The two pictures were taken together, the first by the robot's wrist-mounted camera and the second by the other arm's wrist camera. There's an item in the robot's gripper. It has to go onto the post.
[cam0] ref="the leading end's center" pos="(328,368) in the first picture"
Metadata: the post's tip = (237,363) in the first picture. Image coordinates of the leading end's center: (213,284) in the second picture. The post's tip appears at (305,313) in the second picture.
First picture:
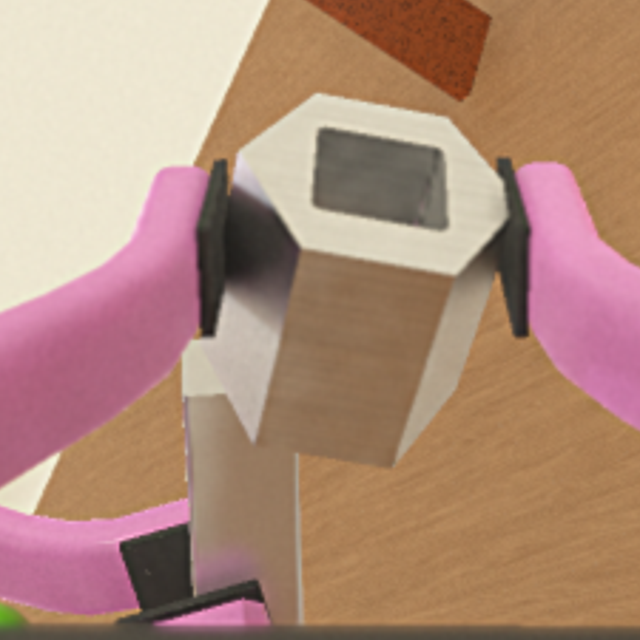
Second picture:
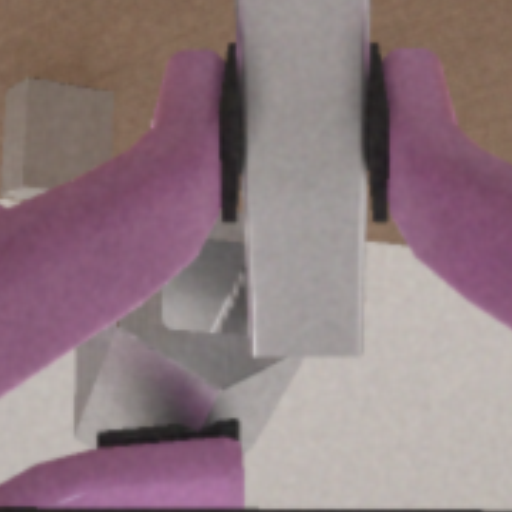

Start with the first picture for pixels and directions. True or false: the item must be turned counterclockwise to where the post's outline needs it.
True
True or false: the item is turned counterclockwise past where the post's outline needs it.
False
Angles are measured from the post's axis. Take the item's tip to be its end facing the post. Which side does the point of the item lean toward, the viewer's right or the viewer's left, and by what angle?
The viewer's left, 11°
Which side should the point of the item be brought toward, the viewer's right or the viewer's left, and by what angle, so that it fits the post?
The viewer's right, 11°
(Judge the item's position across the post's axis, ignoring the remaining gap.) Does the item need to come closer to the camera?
No.
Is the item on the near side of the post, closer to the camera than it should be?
Yes
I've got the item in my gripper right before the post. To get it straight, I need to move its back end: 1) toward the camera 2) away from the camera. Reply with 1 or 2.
2
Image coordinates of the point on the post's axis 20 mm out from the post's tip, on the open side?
(230,202)
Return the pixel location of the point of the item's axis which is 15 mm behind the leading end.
(356,265)
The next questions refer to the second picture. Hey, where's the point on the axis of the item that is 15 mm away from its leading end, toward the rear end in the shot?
(183,348)
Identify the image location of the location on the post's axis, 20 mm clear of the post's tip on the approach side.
(307,432)
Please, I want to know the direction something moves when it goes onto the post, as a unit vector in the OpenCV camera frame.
[-0.03, -0.87, -0.49]
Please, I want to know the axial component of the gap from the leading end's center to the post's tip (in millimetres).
4.9
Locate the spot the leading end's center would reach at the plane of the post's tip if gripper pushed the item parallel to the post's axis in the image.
(212,255)
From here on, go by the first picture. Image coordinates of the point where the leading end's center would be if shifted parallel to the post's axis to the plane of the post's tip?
(328,409)
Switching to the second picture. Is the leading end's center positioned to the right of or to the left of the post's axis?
Left
